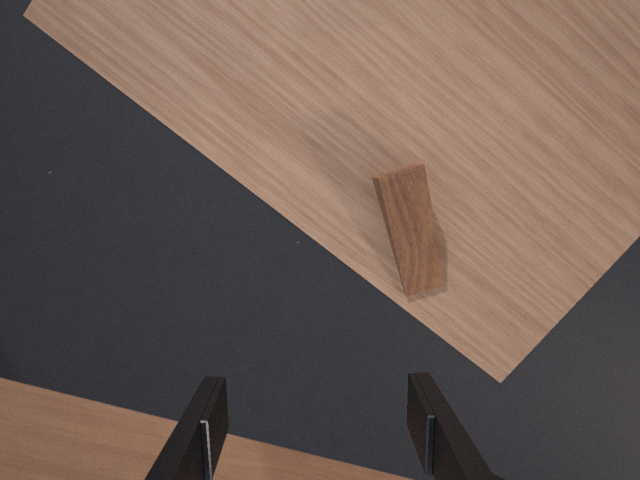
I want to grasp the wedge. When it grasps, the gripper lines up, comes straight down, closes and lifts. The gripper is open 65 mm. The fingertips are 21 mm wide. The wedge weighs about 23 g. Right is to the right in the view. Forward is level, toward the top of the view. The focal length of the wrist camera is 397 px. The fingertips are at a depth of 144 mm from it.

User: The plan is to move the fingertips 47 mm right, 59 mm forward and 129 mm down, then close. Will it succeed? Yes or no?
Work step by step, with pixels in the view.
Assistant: Open fingertips: (337, 202) and (436, 201)
Their height above the table: 7 mm
Way in: clear.
The fingers overlap it by 19 mm from their tips.
Width at the pads: 34 mm
Once gripped, the pads press on it head-on.
Weight: about 23 g
Center of mass: (407, 217), 11 mm horizontally from the middle of where it's gripped
The pads can hold that.
Answer: Yes
